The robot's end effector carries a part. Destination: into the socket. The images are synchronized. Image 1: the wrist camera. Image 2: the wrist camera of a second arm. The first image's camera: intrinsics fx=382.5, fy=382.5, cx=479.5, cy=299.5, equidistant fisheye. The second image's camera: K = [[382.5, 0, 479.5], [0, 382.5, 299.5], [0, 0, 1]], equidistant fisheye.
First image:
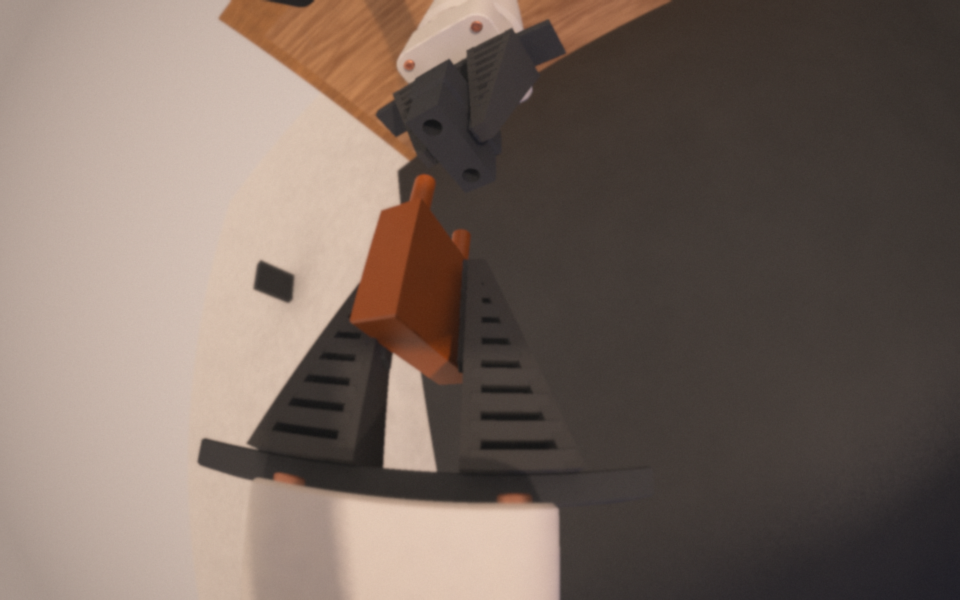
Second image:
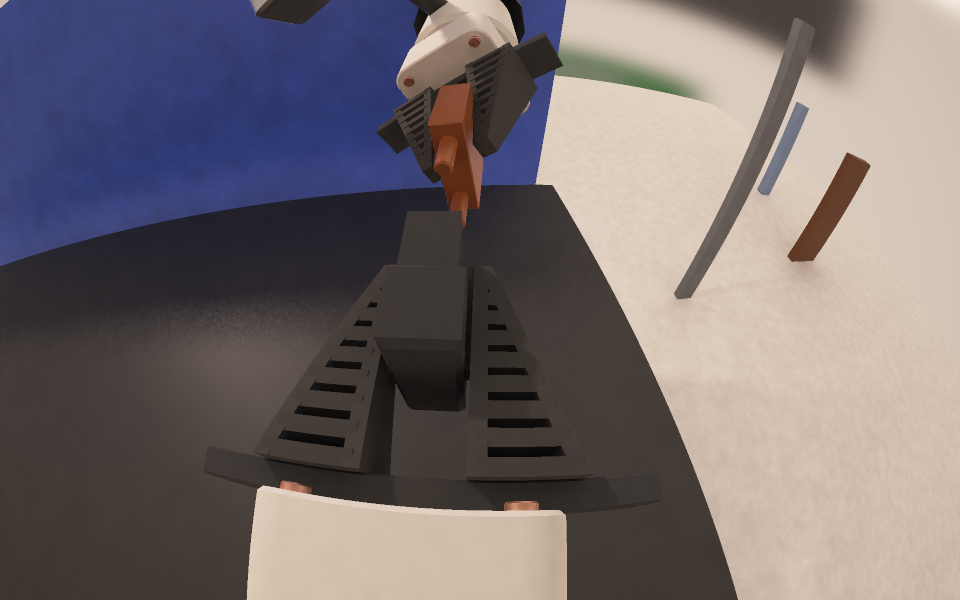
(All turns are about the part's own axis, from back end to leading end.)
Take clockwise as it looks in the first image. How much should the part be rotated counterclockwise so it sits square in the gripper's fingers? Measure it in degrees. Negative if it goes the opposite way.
-25

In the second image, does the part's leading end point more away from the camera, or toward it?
toward
